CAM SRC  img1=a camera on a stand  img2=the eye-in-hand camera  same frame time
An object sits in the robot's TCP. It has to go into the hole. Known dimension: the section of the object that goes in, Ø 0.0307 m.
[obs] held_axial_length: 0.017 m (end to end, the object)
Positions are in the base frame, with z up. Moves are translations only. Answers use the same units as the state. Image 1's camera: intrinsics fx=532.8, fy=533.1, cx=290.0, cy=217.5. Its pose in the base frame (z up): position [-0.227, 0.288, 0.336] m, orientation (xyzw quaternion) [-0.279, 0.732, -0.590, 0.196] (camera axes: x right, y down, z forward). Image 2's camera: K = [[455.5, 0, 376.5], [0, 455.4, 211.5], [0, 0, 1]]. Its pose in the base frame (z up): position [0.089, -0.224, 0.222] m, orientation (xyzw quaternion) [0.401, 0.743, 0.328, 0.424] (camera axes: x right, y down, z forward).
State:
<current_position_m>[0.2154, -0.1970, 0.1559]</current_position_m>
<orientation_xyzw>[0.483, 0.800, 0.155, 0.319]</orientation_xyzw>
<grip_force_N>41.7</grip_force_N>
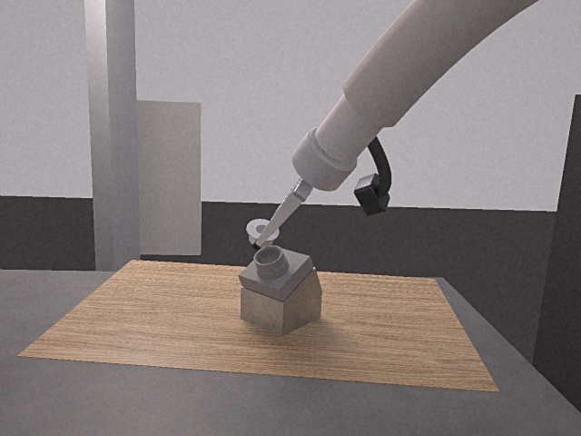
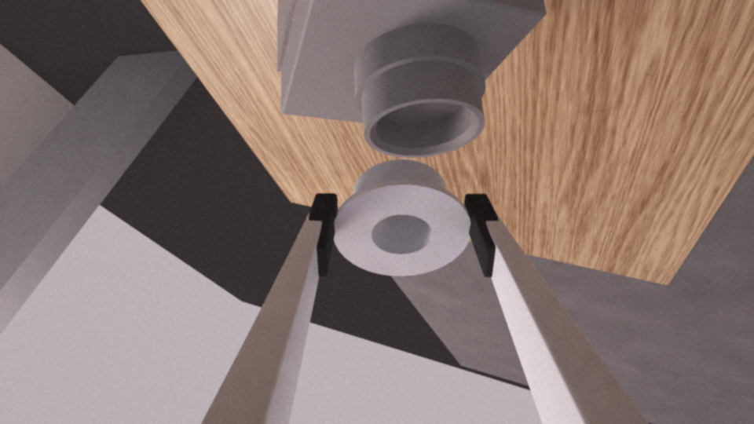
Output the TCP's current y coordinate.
-0.1970

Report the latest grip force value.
41.7 N
